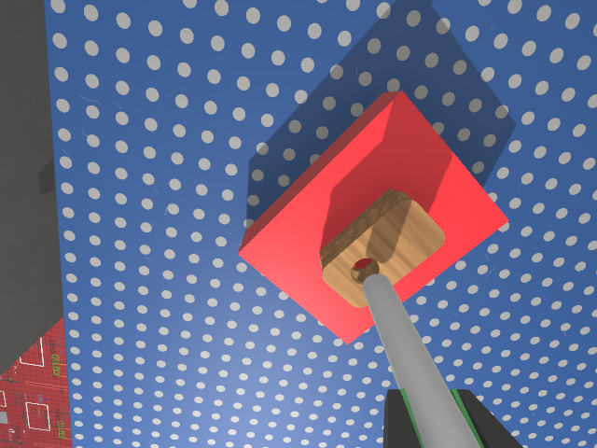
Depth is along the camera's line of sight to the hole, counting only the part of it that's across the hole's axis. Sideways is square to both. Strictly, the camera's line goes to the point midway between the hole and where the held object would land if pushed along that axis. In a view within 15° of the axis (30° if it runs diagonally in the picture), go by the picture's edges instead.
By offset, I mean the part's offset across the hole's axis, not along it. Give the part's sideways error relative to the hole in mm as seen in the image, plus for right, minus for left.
+2 mm

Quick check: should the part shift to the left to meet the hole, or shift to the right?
It should shift to the left.

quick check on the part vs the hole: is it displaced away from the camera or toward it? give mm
away from the camera, 5 mm

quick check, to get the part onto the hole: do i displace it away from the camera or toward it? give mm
toward the camera, 5 mm

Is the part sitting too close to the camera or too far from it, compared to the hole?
Too far
